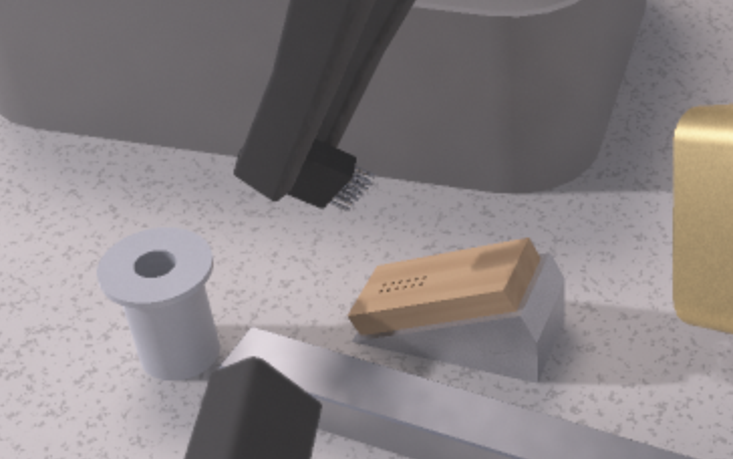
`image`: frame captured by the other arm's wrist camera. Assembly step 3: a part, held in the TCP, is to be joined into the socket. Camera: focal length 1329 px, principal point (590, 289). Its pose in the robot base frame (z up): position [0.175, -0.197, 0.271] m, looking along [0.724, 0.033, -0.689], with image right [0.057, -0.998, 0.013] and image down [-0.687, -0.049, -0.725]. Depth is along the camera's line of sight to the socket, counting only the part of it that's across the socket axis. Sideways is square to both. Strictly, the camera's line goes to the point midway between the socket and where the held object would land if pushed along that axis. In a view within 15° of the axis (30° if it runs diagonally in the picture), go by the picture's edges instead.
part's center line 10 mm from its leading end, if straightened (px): (340, 159)
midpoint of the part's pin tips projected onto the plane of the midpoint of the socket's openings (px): (424, 290)
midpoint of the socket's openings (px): (402, 284)

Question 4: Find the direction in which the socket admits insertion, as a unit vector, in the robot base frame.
[-0.10, -0.43, -0.90]

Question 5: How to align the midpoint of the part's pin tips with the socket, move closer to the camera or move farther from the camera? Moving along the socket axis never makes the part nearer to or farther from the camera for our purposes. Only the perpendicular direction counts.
farther

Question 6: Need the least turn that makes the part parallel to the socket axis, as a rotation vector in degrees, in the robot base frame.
[31, 10, -8]

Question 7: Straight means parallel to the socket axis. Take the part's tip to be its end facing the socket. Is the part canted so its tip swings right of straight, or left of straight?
Right

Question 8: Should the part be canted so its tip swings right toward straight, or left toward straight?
Left

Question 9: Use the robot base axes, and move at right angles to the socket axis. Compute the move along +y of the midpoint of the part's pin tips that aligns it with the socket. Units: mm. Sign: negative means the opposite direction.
7
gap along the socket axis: 31 mm
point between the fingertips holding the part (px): (285, 162)

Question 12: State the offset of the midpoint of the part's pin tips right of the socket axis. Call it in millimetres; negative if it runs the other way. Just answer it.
4

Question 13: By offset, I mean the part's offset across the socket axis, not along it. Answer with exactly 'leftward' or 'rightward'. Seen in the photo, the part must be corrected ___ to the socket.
leftward
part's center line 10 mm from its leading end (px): (323, 176)
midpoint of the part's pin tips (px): (361, 193)
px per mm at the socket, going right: 3.9
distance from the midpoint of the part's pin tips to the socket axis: 10 mm
